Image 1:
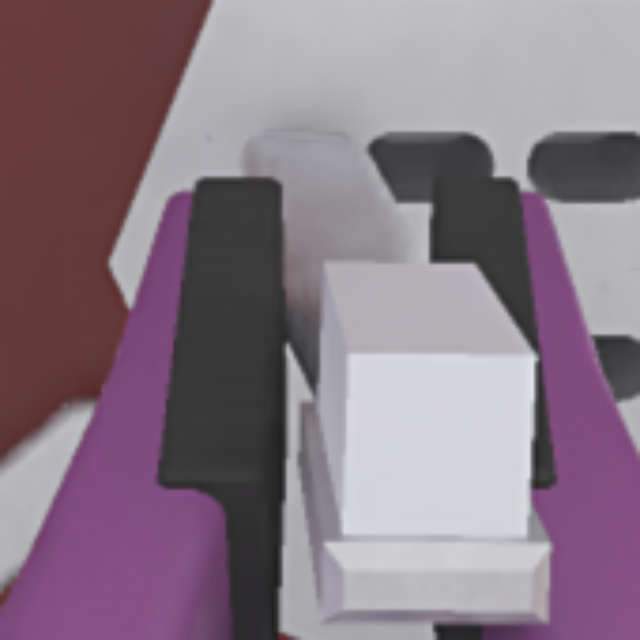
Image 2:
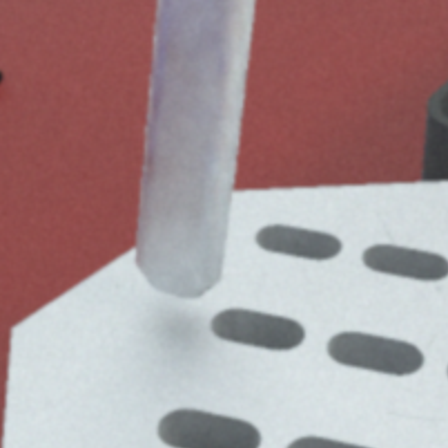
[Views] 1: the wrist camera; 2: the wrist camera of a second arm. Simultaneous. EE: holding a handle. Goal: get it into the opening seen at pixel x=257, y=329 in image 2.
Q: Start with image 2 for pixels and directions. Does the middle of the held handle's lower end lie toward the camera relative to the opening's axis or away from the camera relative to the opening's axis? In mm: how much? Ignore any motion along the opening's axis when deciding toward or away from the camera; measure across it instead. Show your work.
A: Image 2: leading end at [176, 287], opening at [257, 329]
Image 1: leading end at [303, 158], opening at [427, 167]
Let g be the gap along the axis, d the offset away from image 2's camera, and s the offset to the right in image 2
s ≈ -13.7 mm
In image 2 it looks 6.7 mm out along the axis: 0.77 g + 0.63 d + 0.02 s = 6.7
In image 1 it looks -3.4 mm out along the axis: 0.23 g - 0.96 d - 0.15 s = -3.4
Solving: g = 3.7 mm, d = 6.6 mm
Answer: Away, 6.6 mm
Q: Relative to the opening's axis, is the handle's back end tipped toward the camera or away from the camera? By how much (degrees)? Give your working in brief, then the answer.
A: If it were straight, the handle would be seen about 52° from end-on
It's seen about 55° from end-on
Its back end leans 55 - 52 = 3° away from the camera, so its leading end points toward the camera
Answer: Away, 3 deg
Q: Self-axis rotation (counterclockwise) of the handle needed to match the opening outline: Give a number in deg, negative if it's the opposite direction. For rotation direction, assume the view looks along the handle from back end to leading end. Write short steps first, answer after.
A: Across its leading end, its midline runs from [151, 280] to [201, 294]
Matched to the opening, that would run from [151, 280] to [202, 294]
So it's rolled about 2° clockwise
Answer: 2
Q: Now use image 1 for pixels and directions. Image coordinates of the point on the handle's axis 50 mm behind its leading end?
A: [328, 240]
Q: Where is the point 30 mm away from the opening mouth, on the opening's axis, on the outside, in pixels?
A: [438, 231]
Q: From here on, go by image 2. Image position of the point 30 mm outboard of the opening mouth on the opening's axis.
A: [260, 178]
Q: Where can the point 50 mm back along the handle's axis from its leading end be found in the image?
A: [203, 20]
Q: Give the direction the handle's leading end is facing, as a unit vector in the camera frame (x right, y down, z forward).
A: [-0.12, 0.90, 0.42]
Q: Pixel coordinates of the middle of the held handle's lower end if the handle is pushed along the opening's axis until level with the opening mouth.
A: [176, 305]
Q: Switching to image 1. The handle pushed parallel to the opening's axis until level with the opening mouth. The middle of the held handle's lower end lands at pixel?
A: [304, 151]
